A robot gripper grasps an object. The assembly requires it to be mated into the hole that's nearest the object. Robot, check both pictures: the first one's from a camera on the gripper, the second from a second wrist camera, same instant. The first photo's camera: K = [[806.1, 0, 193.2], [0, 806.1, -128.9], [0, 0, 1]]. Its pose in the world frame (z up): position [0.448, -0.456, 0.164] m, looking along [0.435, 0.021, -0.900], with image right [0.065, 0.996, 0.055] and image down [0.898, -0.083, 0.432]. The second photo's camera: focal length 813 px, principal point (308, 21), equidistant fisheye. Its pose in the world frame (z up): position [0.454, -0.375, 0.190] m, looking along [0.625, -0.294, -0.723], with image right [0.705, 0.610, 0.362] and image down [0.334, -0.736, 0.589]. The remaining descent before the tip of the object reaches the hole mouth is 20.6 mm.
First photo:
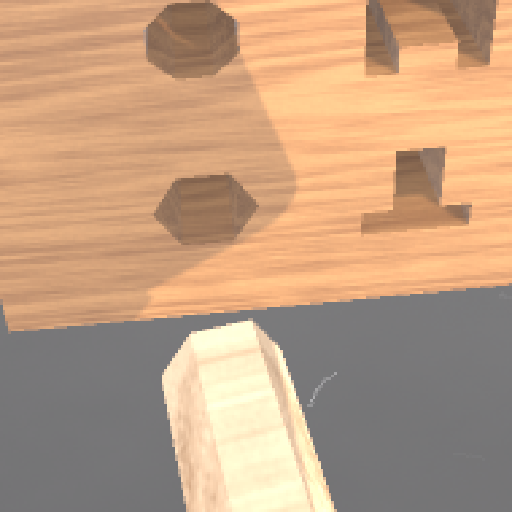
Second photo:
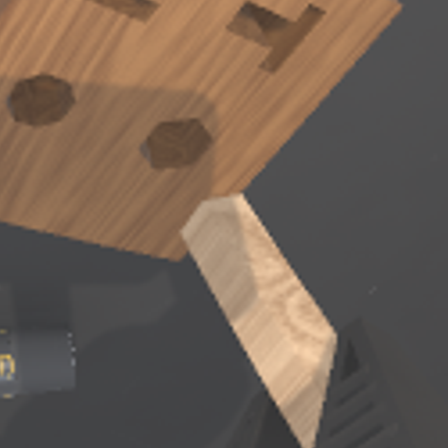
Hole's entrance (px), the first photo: (205, 210)
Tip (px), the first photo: (221, 362)
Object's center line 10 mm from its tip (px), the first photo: (243, 445)
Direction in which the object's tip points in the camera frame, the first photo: [-0.22, -0.41, 0.89]
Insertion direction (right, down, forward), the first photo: [-0.05, -0.43, 0.90]
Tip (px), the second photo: (219, 225)
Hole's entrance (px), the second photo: (176, 144)
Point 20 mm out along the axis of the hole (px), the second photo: (203, 220)
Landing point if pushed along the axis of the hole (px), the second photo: (189, 147)
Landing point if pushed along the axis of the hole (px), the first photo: (209, 225)
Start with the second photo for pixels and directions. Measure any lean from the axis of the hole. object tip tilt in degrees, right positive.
-7
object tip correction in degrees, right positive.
7
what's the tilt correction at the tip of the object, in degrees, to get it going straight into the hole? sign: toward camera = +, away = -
+7°
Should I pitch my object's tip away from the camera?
No.
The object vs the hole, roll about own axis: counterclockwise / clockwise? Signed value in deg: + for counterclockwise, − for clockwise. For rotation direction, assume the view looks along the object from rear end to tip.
-2
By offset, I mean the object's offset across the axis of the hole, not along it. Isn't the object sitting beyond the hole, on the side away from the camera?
Yes
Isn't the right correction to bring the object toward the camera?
Yes
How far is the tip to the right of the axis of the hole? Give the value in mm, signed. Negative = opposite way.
2.3
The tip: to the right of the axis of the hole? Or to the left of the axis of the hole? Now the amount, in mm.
Right, 2.3 mm
